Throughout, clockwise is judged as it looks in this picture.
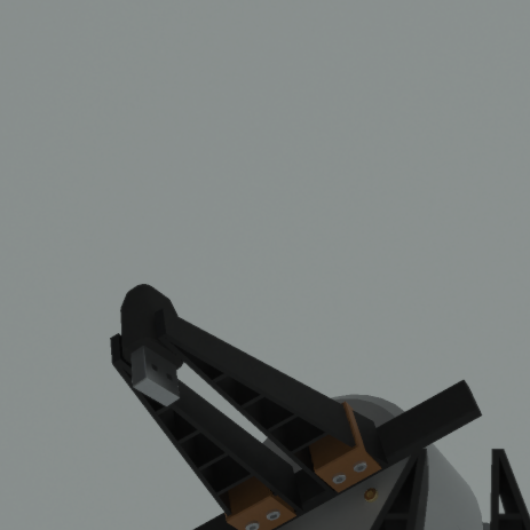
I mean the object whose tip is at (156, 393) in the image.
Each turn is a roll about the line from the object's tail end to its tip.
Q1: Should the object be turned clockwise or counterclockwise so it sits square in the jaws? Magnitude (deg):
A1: Clockwise, 6.6 deg
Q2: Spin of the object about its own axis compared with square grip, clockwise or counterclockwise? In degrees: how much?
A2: Counterclockwise, 6.6 deg
